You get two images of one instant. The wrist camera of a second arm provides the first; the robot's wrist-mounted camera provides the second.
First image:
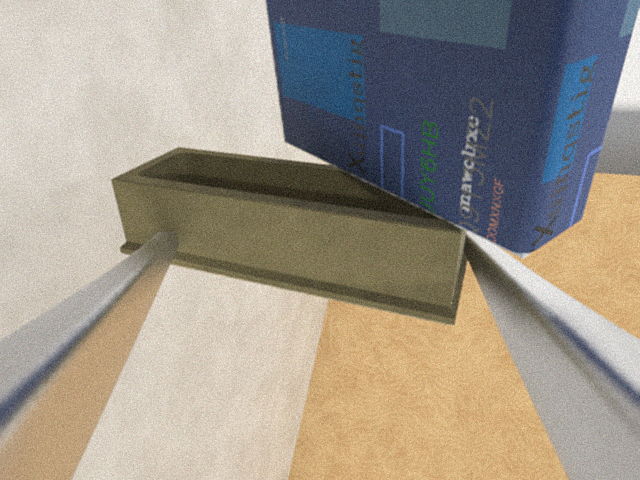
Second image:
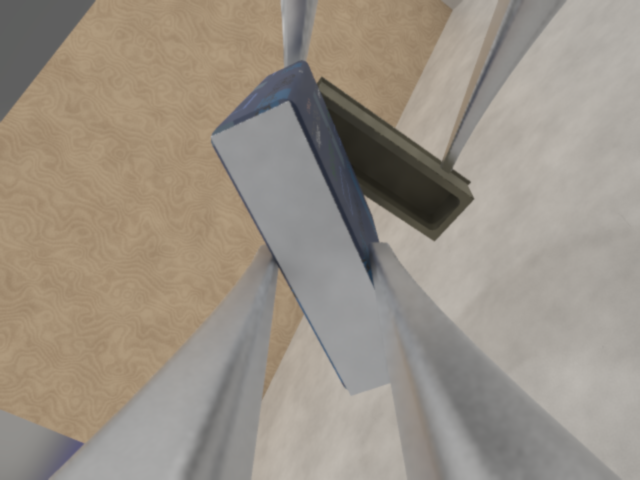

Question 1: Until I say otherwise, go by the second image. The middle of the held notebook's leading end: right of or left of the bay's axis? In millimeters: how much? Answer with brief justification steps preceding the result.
Leading end at (321, 153), bay at (380, 171)
Gap along the axis ≈ 2.4 mm
Pushed straight in, it lands at (322, 151)
Its miss has a component of 59.8 px left
Scale that way ≈ 2.13 px/mm
Offset = 59.8 / 2.13 = 28.1 mm
Answer: 28.1 mm left
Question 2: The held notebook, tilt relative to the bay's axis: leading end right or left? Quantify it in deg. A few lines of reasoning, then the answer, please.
Leading end at (321, 153)
50 mm back along its center line: (322, 188)
If it were straight, that would be at (310, 197)
The difference has a component of 11.6 px right
At about 2.72 px/mm, that's 11.6 / 2.72 = 4.3 mm
Its back end leans asin(4.3 / 50) = 5° that way, so its leading end points left
Answer: 5° left
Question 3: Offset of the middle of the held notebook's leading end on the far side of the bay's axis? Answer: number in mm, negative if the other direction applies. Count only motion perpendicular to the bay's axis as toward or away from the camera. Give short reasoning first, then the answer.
The second image: leading end at (321, 153), bay at (380, 171)
The first image: leading end at (403, 173), bay at (288, 179)
Let g be the gap along the axis, d the offset away from the second image's camera, and s the offset to the right in the second image
s ≈ -28.1 mm
In the second image it looks -10.7 mm out along the axis: 0.36 g + 0.92 d + 0.16 s = -10.7
In the first image it looks 0.3 mm out along the axis: 0.93 g + 0.36 d - 0.03 s = 0.3
Solving: g = 2.4 mm, d = -7.7 mm
Answer: -7.7
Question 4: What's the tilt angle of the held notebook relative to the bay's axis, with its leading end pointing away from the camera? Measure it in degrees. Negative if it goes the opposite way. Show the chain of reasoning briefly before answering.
If it were straight, the held notebook would be seen about 19° from end-on
It's seen about 15° from end-on
Its back end leans 19 - 15 = 4° toward the camera, so its leading end points away from the camera
Answer: 4
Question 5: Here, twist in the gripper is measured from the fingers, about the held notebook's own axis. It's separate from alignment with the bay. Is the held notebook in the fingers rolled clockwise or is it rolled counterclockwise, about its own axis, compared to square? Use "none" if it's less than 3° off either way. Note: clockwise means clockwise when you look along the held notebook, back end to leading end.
counterclockwise
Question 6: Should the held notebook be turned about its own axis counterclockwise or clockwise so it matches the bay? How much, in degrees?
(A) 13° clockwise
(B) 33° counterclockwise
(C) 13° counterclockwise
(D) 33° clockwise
B
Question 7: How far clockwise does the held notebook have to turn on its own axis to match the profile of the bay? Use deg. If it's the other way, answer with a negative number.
-33
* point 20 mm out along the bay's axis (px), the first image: (284, 100)
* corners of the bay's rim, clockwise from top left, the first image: (132, 175), (180, 151), (456, 184), (444, 221)
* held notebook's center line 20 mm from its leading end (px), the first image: (404, 93)
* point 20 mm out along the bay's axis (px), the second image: (381, 188)
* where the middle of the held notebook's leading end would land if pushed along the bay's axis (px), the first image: (402, 182)
